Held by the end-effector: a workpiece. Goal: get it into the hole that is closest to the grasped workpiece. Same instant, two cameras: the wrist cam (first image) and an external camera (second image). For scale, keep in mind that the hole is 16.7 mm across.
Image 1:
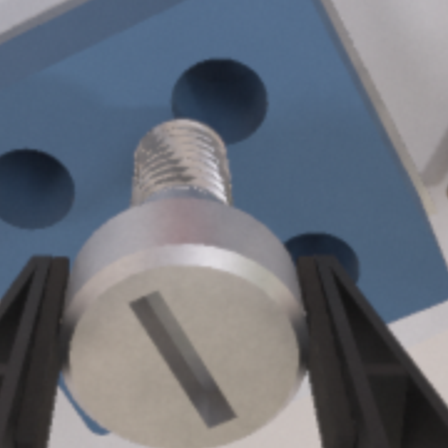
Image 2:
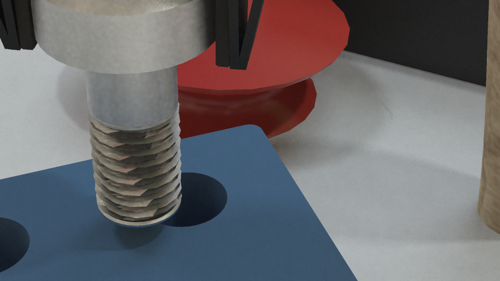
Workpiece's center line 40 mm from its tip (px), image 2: (127, 10)
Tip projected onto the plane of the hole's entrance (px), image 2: (141, 223)
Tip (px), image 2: (139, 202)
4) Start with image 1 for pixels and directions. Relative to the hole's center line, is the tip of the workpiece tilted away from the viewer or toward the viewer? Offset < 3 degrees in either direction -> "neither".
neither
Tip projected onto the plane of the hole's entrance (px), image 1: (182, 144)
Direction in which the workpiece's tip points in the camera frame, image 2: [-0.01, 0.81, 0.58]
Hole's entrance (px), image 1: (219, 102)
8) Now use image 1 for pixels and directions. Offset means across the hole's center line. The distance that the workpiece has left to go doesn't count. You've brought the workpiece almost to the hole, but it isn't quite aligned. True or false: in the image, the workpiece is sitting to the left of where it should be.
True
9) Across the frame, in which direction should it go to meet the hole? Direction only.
right
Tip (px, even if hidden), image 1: (181, 159)
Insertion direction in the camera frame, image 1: [0.04, -0.34, 0.94]
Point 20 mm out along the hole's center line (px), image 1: (220, 161)
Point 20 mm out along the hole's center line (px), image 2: (177, 112)
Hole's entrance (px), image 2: (184, 198)
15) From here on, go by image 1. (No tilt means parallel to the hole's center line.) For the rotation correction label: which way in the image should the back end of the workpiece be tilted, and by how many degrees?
Left, 2°
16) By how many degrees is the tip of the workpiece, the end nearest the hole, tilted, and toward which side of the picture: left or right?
2° to the left
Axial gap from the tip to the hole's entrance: 5.1 mm
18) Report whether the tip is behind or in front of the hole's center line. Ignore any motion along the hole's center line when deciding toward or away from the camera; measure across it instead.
Behind
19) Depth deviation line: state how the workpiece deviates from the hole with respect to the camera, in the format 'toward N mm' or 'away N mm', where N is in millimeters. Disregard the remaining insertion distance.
away 8.2 mm
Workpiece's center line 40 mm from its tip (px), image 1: (183, 312)
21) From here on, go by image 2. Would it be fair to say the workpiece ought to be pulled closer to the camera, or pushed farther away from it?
pushed
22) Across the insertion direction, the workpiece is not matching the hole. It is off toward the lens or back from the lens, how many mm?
Toward the lens, 6.1 mm.
